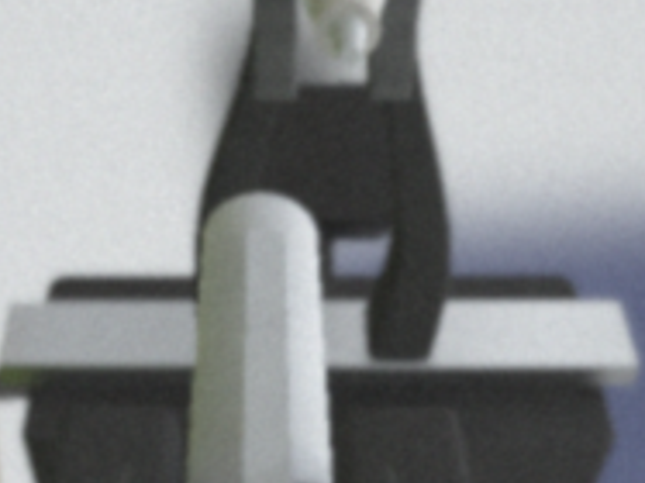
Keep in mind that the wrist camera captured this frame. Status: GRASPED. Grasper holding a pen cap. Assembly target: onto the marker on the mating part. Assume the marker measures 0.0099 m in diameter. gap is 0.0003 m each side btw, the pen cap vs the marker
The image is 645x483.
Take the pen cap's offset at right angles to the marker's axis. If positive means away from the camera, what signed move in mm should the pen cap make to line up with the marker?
-4 mm
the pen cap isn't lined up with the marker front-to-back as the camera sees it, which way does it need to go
forward, toward the camera
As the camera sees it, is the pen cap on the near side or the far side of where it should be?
the far side
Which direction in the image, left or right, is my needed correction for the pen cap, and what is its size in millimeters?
Right, 12 mm
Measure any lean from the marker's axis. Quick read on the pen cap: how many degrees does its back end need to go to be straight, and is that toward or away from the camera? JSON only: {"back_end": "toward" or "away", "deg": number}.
{"back_end": "away", "deg": 3}
